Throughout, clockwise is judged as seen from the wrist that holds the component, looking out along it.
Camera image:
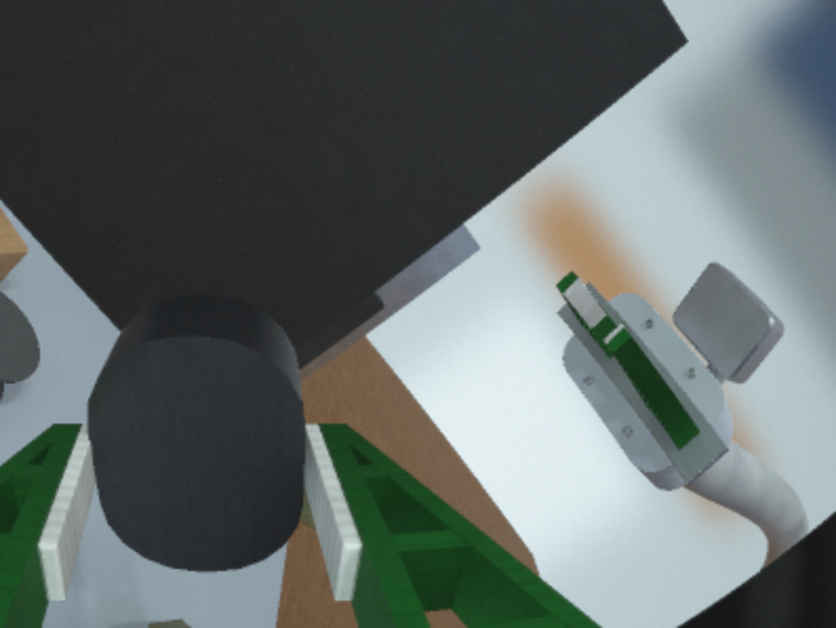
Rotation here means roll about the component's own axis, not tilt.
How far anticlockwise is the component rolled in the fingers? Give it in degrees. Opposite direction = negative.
3
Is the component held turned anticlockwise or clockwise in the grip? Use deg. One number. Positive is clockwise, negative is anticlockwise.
-3
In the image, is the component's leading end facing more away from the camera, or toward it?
away
